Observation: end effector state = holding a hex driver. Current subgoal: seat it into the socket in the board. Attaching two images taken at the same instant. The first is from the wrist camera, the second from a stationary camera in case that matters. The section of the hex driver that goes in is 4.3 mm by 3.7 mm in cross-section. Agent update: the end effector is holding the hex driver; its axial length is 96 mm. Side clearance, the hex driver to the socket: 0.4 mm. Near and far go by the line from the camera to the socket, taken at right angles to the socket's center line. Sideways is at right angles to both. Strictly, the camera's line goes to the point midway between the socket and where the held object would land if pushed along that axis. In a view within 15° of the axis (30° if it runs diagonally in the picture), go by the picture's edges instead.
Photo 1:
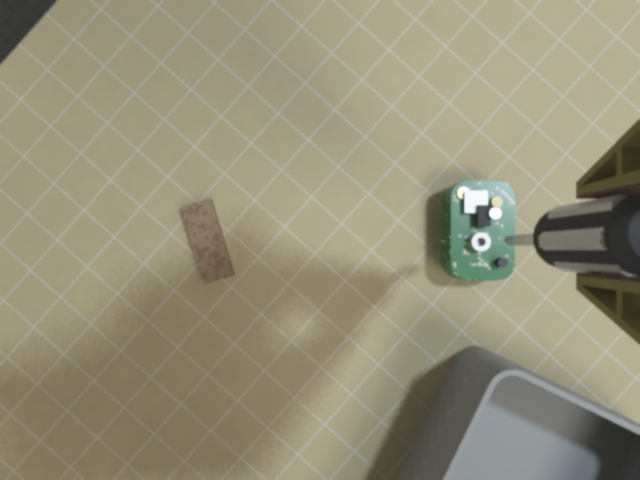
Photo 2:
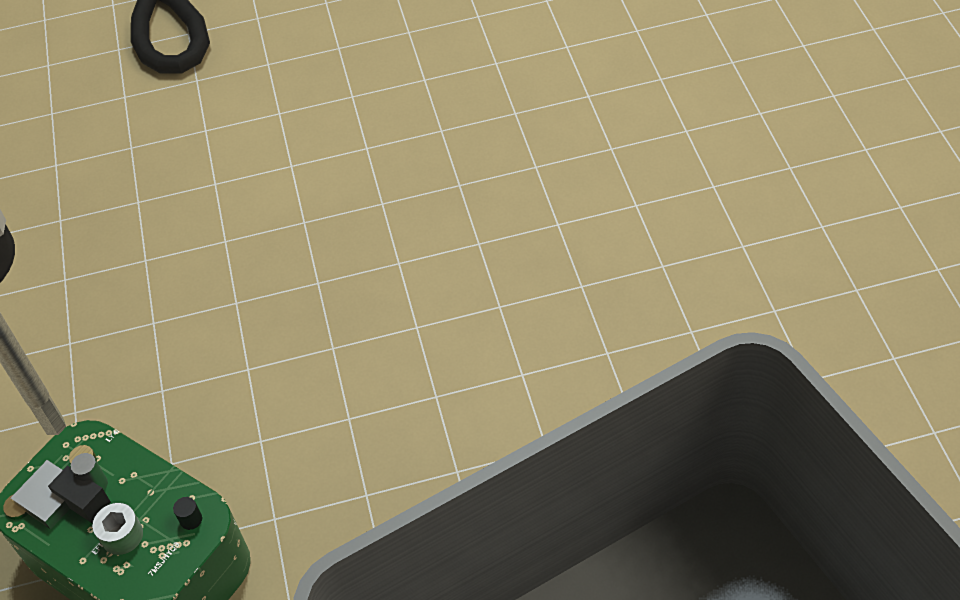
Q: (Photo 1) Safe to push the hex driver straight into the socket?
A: Yes. It's lined up and straight, so slide it straight in.
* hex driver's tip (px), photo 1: (508, 240)
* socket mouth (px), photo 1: (481, 241)
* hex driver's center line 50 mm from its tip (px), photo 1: (564, 237)
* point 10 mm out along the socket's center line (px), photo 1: (487, 241)
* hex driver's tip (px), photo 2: (55, 427)
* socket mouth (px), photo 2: (113, 522)
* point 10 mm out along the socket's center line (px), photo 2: (99, 498)
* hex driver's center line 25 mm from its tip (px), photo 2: (7, 349)
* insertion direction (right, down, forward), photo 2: [0.07, 0.60, 0.80]
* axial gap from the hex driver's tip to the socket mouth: 37.2 mm
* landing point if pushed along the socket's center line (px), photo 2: (114, 521)
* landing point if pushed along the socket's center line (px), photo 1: (481, 241)
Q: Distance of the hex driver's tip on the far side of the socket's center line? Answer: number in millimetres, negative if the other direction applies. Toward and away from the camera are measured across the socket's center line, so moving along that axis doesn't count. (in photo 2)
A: +0.1
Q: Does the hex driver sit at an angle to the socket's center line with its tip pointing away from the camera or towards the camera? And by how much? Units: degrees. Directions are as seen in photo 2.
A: 0°
